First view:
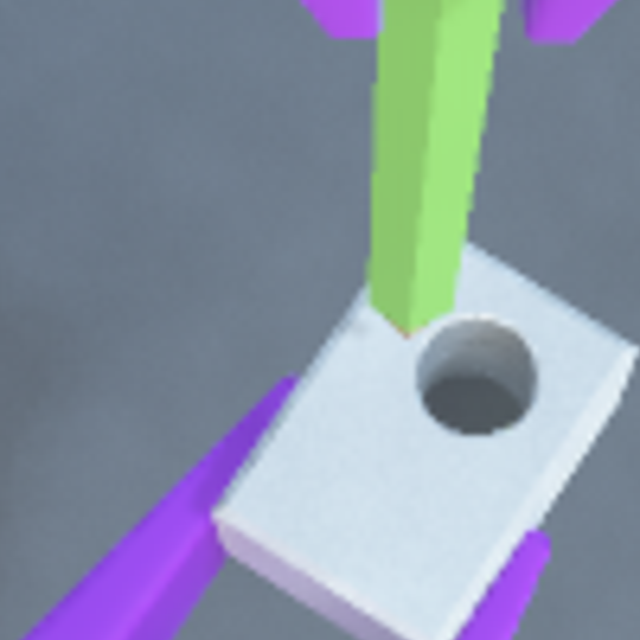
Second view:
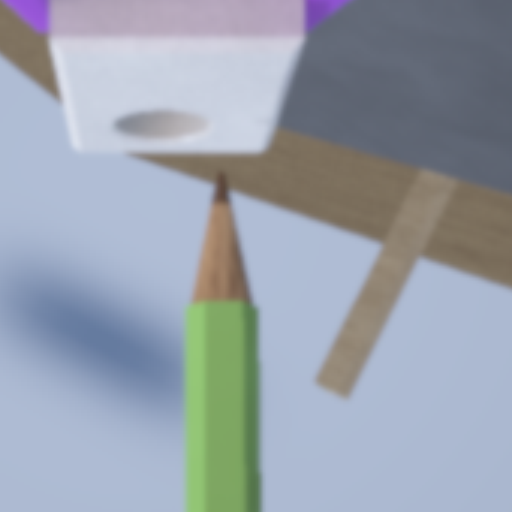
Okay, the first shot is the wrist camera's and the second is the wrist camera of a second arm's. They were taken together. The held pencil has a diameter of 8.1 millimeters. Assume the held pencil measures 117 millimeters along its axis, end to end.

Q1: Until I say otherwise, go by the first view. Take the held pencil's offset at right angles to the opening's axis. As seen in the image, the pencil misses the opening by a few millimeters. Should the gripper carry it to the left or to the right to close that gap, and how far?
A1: To the right, 6.4 mm
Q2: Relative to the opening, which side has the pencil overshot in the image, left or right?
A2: Left
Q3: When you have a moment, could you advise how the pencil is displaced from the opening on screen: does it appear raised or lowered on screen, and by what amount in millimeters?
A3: Raised, 2.3 mm
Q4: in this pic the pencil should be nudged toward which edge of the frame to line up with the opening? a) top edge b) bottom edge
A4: b
